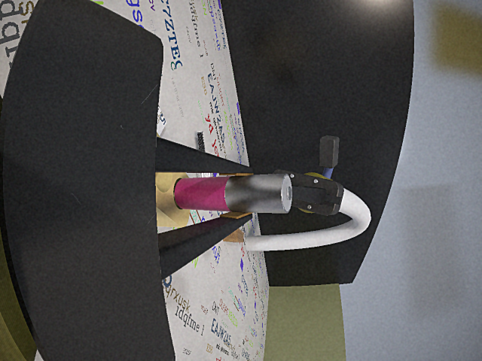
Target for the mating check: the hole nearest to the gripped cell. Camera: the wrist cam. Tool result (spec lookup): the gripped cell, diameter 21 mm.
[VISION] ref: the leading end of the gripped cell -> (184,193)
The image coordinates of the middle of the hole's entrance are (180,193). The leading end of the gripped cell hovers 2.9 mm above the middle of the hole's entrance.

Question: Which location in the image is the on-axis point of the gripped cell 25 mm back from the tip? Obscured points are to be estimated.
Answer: (215,193)

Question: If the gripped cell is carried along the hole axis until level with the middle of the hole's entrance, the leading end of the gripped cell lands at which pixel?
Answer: (180,193)

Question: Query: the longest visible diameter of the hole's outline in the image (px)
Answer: 32 px

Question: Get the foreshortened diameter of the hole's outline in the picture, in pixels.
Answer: 14 px

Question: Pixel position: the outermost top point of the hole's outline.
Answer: (180,177)

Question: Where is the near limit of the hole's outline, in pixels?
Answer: (173,193)

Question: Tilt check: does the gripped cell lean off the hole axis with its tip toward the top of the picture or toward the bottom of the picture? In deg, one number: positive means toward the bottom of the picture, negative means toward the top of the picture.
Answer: -2

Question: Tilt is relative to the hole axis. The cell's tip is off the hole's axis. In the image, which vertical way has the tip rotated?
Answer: Up

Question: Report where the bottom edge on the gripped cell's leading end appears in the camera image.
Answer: (185,209)

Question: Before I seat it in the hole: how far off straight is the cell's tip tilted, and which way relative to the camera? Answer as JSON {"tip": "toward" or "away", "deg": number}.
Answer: {"tip": "away", "deg": 15}

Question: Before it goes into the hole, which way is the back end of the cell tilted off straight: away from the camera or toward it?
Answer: The back end is tilted 15° toward the camera.

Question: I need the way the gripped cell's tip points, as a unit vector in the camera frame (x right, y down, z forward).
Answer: [-0.90, 0.04, 0.43]
